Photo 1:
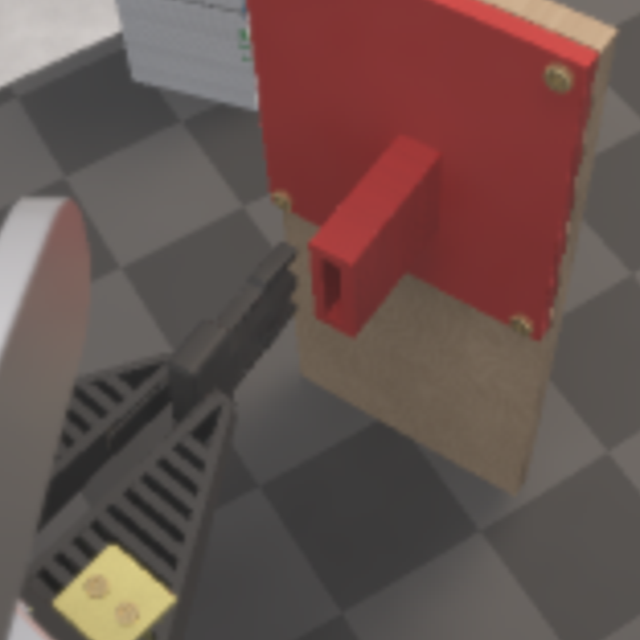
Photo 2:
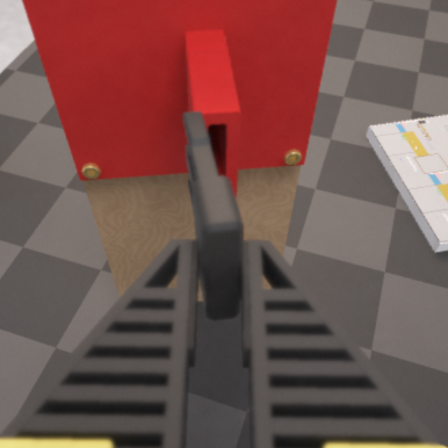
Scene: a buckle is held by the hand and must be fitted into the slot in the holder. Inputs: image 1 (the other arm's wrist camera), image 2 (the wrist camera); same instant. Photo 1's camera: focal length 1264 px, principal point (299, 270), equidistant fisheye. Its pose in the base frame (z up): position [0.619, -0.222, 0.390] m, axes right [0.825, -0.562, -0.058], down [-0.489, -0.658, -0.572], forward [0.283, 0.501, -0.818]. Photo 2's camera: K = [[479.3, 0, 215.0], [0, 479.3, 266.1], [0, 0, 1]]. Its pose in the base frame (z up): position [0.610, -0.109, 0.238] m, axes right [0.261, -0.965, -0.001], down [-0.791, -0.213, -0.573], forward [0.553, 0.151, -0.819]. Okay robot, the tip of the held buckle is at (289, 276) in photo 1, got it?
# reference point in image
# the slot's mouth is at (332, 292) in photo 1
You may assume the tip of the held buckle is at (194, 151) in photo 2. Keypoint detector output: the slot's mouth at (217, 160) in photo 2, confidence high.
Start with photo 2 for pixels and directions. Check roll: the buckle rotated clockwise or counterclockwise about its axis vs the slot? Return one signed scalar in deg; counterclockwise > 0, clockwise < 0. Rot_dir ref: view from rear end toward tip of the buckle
0.0
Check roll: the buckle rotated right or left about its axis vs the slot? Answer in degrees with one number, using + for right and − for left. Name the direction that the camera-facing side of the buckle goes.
0.0
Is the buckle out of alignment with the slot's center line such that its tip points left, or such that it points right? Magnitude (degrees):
left, 4.3°
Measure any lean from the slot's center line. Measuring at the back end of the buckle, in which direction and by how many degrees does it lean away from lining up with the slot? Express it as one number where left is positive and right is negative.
-4.3°
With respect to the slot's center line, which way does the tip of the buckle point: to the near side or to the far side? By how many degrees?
far side, 6.3°
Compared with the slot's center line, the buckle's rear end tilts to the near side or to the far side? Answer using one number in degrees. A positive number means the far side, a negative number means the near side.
-6.3
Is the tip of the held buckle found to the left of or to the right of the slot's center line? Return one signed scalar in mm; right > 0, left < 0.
-5.6
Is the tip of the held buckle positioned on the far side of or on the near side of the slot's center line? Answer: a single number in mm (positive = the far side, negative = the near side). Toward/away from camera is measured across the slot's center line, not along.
-10.6
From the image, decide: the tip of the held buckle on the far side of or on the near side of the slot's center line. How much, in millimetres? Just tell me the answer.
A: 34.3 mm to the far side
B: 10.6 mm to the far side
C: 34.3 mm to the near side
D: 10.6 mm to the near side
D
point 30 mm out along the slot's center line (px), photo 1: (256, 386)
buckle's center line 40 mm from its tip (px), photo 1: (188, 401)
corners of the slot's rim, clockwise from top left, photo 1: (321, 257), (339, 266), (342, 326), (325, 316)
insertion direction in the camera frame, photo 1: [0.57, -0.69, 0.44]
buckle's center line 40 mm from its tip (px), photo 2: (221, 270)
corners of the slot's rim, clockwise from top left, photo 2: (207, 124), (227, 123), (225, 191), (208, 192)
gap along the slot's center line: 7.0 mm
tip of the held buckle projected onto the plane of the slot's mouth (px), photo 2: (192, 132)
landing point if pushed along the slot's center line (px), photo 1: (307, 255)
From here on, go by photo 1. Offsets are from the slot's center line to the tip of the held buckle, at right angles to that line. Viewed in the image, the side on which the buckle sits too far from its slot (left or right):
Left
